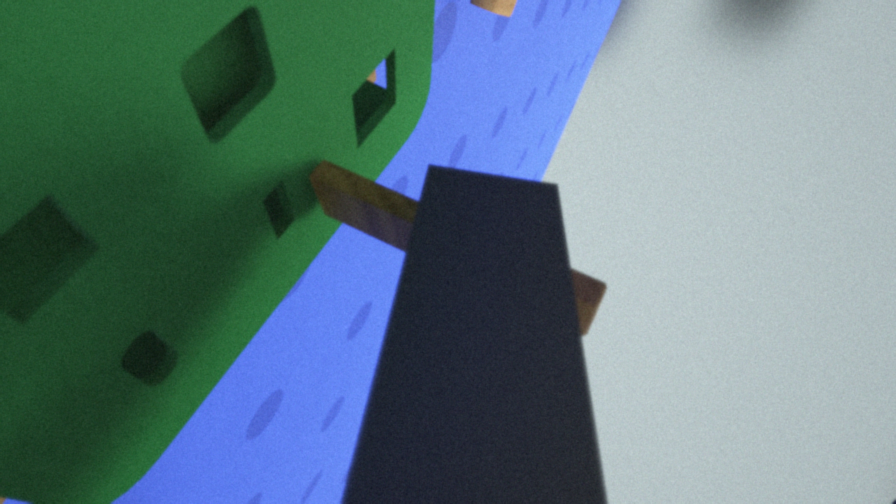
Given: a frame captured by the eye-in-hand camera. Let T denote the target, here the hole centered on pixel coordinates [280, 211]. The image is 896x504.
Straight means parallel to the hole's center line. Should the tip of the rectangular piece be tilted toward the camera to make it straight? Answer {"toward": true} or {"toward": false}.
{"toward": true}
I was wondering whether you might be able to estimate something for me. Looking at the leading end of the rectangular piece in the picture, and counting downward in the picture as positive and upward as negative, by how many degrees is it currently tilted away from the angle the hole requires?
+2°
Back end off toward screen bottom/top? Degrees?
Toward screen top, 2°
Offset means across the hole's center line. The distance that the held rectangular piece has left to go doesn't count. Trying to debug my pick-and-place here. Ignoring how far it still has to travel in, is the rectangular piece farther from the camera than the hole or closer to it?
Farther
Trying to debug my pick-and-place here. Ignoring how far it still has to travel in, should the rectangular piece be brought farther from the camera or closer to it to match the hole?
Closer
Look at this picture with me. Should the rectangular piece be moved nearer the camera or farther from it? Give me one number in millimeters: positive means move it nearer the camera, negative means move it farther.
+6.0 mm
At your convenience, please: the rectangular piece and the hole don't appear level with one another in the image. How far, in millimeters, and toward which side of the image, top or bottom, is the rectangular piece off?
Toward the top, 5.1 mm
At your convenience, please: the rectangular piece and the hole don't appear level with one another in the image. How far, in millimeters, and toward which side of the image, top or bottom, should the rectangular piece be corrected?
Toward the bottom, 5.1 mm
